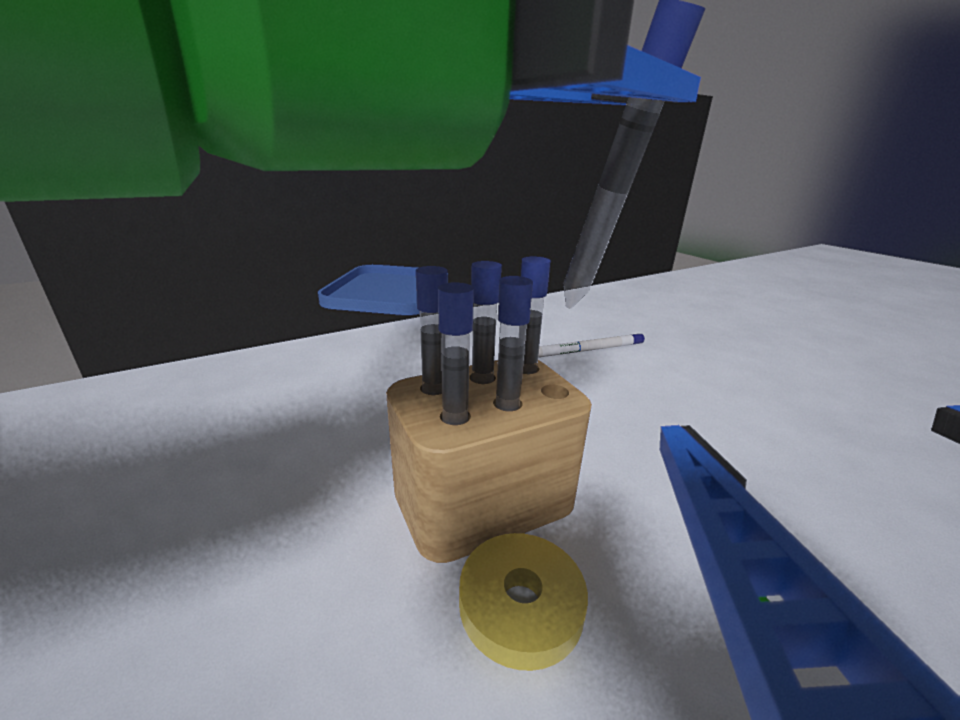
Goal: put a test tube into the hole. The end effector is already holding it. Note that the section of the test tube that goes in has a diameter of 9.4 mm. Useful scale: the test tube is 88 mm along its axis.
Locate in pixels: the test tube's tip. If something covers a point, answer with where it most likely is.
(568, 306)

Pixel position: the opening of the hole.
(555, 391)

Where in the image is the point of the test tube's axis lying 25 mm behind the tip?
(592, 243)

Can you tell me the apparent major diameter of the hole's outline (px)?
28 px

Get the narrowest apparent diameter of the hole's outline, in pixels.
14 px

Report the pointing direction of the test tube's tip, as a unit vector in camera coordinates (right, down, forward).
[-0.19, 0.76, 0.62]

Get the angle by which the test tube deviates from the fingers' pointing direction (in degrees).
91 degrees

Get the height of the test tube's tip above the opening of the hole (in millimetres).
36.7 mm

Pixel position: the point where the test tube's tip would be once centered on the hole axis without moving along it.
(565, 306)

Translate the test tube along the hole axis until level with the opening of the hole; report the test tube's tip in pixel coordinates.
(557, 392)

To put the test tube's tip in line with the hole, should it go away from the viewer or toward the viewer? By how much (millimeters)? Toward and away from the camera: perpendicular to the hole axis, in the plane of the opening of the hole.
Away, 0.4 mm

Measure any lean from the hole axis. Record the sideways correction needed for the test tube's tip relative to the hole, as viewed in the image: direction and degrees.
Right, 12°

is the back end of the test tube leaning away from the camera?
no
